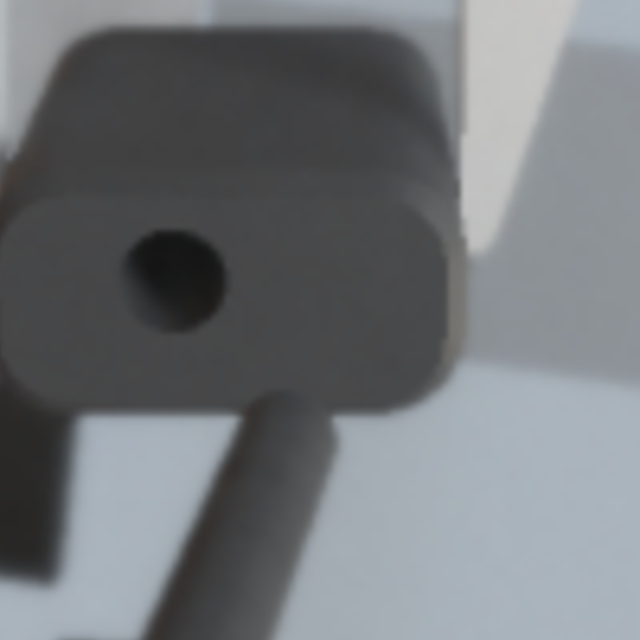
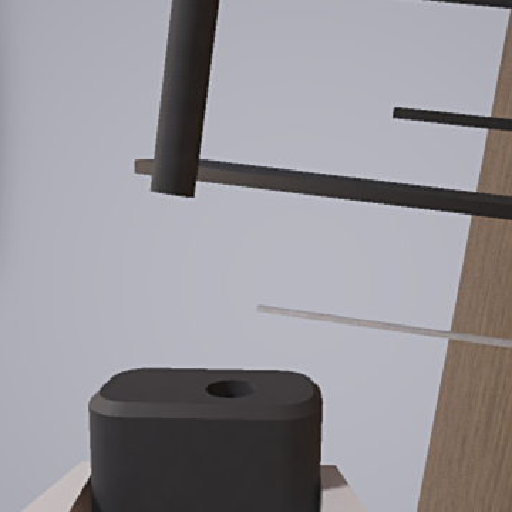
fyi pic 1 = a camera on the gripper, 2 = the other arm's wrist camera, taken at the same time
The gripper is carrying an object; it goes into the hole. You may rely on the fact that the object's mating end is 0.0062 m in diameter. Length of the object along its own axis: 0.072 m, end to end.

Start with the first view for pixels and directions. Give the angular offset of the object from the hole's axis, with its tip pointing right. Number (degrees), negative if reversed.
7.5
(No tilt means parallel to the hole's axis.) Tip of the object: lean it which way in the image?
Left
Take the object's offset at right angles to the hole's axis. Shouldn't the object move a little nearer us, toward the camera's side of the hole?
No
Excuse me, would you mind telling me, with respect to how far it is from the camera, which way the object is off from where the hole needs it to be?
Too near the camera
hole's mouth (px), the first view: x=172, y=281
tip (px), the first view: x=286, y=440
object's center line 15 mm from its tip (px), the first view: x=244, y=546
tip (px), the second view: x=172, y=194
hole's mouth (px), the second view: x=231, y=388
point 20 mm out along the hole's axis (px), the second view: x=231, y=257
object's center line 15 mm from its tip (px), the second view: x=185, y=85
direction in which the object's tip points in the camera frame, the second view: [-0.16, 0.97, 0.17]
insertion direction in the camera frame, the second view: [-0.03, 0.99, 0.17]
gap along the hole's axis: 28.9 mm
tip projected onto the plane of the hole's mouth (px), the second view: x=174, y=387
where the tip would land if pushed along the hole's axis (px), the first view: x=294, y=281
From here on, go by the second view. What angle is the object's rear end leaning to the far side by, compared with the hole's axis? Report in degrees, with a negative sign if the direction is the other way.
-1.3
